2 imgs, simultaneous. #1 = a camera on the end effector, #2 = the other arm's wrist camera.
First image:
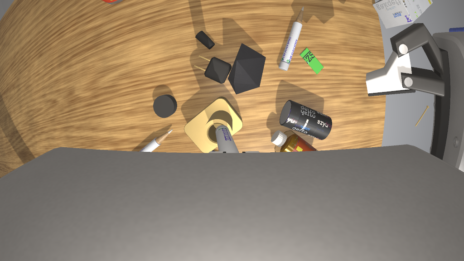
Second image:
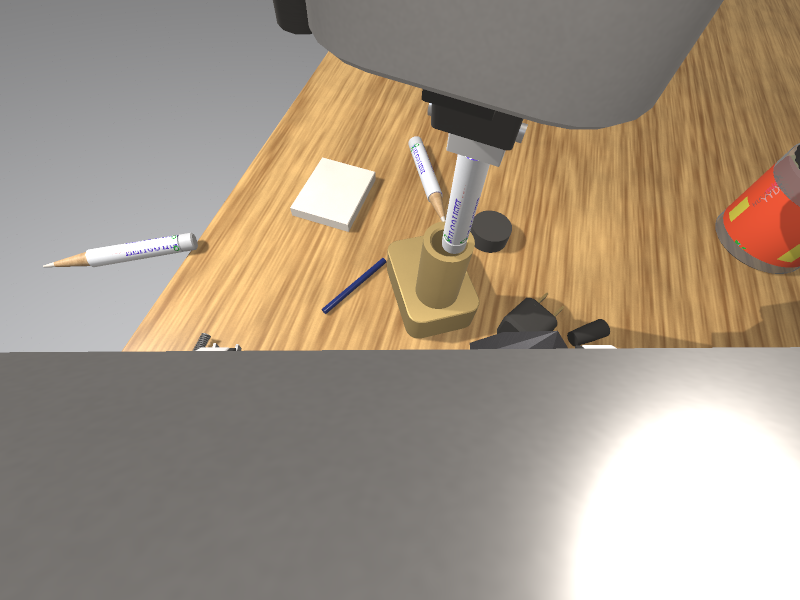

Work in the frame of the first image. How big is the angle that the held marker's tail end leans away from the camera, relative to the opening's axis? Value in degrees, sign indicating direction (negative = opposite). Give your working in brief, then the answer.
Leading end at x=222, y=131
30 mm back along its center line: x=225, y=142
If it were straight, that would be at x=219, y=142
The difference has a component of 1.6 px towards the camera
At about 1.31 px/mm, that's 1.6 / 1.31 = 1.2 mm
Its tail end leans asin(1.2 / 30) = 2° that way, so its leading end points away from the camera
Answer: -2
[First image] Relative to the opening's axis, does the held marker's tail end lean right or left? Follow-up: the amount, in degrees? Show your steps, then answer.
Leading end at x=222, y=131
30 mm back along its center line: x=225, y=142
If it were straight, that would be at x=219, y=142
The difference has a component of 5.7 px right
At about 1.39 px/mm, that's 5.7 / 1.39 = 4.1 mm
Its tail end leans asin(4.1 / 30) = 8° that way, so its leading end points left
Answer: 8° right
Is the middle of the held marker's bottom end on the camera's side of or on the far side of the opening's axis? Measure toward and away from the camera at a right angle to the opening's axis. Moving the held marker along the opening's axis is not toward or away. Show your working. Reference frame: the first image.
The first image: leading end at x=222, y=131, opening at x=217, y=133
The second image: leading end at x=453, y=244, opening at x=449, y=241
Let g be the gap along the axis, d the offset away from the first image's camera, and s the offset to the right in the first image
s ≈ 3.5 mm
In the first image it looks -2.9 mm out along the axis: 0.3 g + 0.95 d - 0.03 s = -2.9
In the second image it looks -1.0 mm out along the axis: 0.64 g + 0.3 d - 0.71 s = -1.0
Solving: g = 4.3 mm, d = -4.3 mm
Answer: camera's side
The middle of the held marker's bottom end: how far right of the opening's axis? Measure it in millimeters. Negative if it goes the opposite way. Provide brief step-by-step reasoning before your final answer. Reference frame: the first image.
Leading end at x=222, y=131, opening at x=217, y=133
Gap along the axis ≈ 4.3 mm
Pushed straight in, it lands at x=222, y=130
Its miss has a component of 3.9 px right
Scale that way ≈ 1.11 px/mm
Offset = 3.9 / 1.11 = 3.5 mm
Answer: 3.5
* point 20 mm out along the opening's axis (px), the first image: x=215, y=140
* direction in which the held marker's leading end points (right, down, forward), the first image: [-0.13, -0.27, 0.95]
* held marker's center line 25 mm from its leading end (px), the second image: x=460, y=215
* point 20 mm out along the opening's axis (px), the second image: x=455, y=214
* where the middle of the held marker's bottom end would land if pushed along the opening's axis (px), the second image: x=452, y=249
